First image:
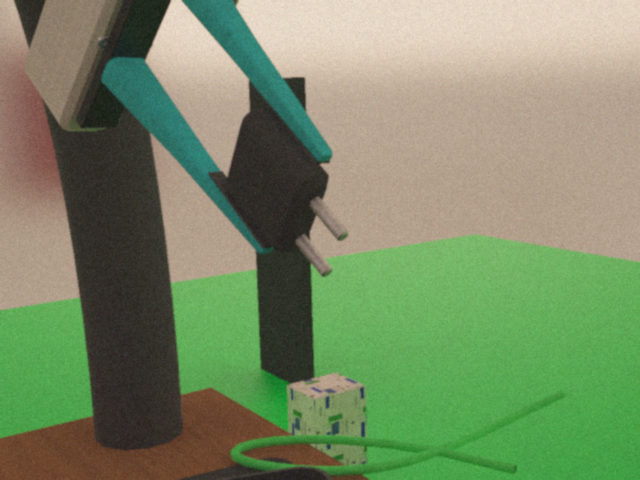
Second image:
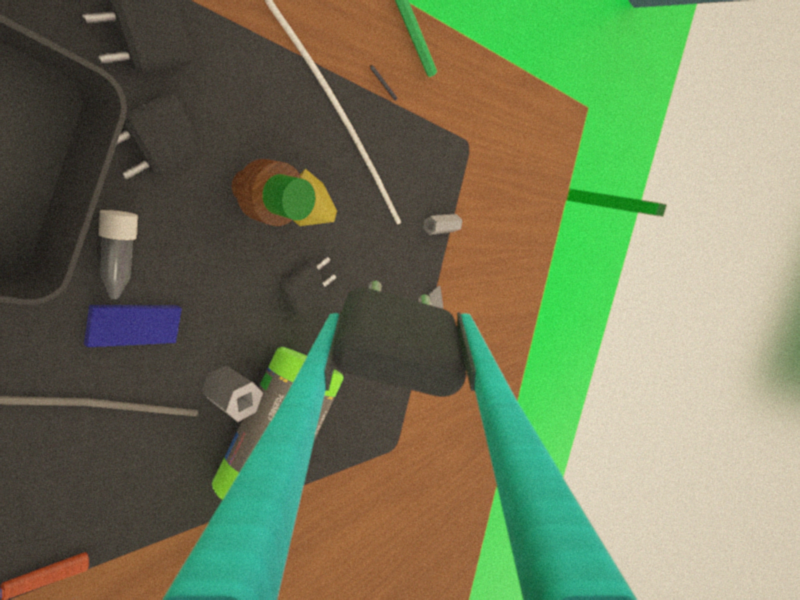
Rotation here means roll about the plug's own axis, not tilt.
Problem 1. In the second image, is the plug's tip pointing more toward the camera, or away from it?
away

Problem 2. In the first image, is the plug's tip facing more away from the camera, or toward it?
toward

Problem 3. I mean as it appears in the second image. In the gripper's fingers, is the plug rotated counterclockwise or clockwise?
clockwise

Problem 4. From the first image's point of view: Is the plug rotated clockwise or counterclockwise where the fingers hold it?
counterclockwise
